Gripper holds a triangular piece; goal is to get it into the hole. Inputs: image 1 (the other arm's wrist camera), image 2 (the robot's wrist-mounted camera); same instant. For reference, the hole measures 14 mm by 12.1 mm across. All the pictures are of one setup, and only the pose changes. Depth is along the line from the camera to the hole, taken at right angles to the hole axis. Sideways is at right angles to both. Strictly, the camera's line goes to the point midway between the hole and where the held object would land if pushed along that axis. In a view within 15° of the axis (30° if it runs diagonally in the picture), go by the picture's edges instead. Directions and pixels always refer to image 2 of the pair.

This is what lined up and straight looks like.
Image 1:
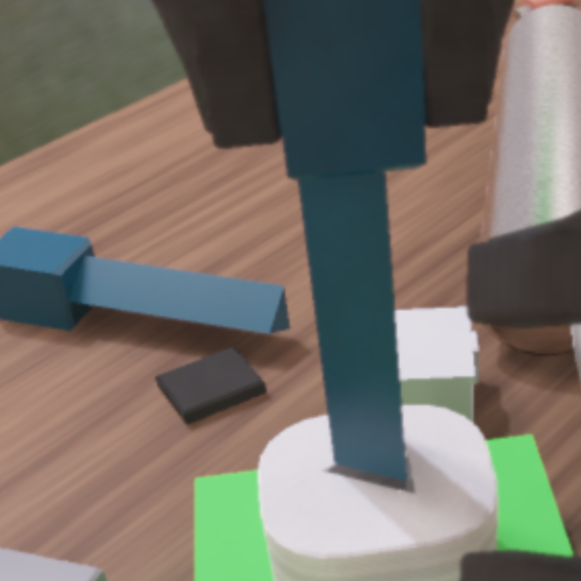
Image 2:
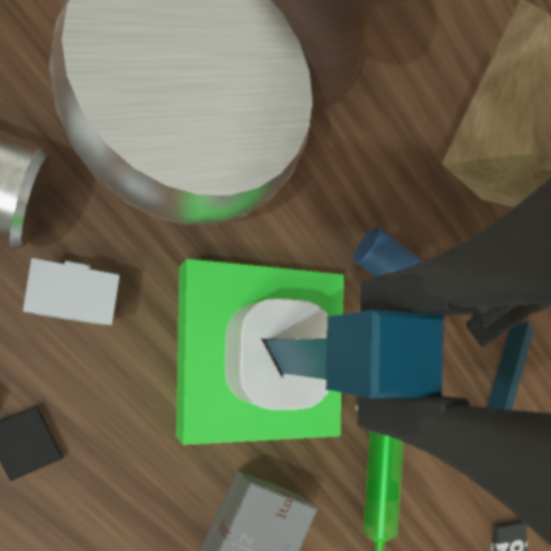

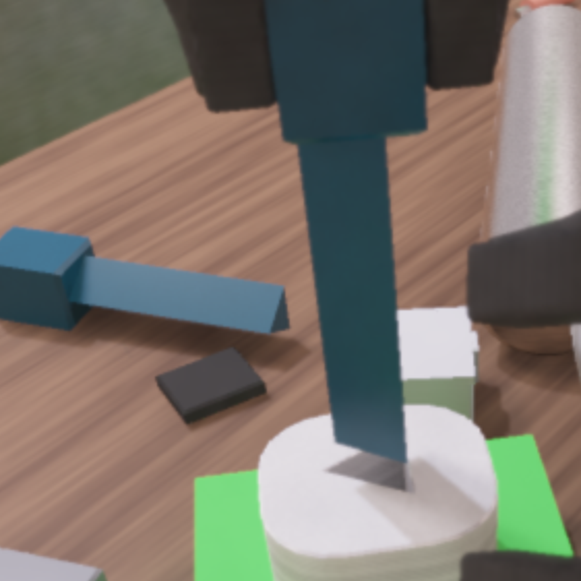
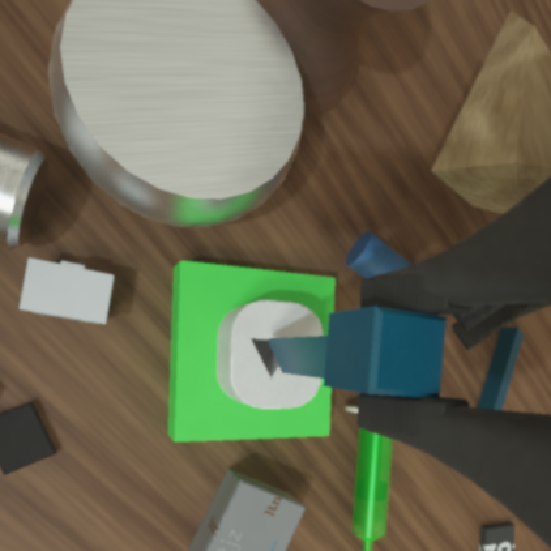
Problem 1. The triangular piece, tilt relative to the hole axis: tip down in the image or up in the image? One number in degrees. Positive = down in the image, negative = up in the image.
0
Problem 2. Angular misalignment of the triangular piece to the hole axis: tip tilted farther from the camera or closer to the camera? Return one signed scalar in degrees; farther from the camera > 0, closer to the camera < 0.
0
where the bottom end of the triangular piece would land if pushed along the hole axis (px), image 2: (277, 351)

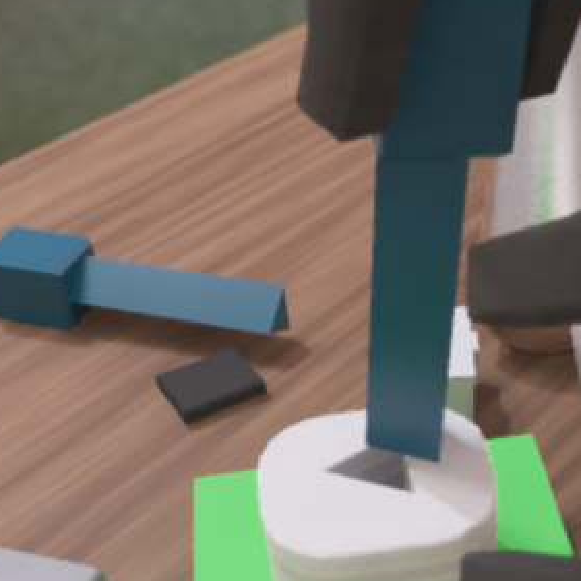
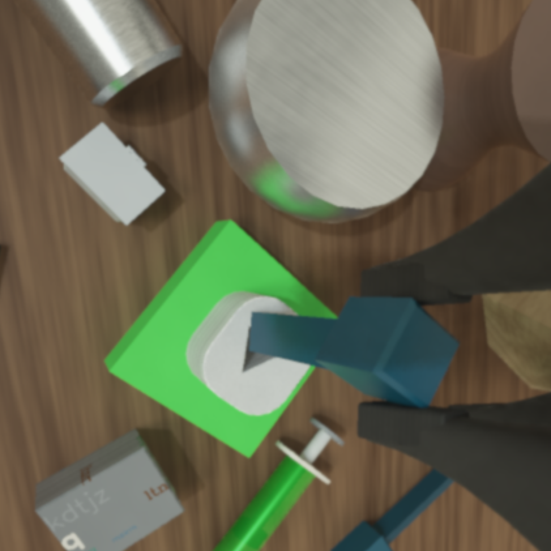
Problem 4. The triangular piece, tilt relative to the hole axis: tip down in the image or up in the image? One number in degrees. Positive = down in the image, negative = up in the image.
+6
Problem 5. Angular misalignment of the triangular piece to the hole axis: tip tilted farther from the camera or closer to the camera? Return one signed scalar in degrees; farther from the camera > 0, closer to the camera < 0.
-2
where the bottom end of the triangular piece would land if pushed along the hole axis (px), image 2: (260, 331)
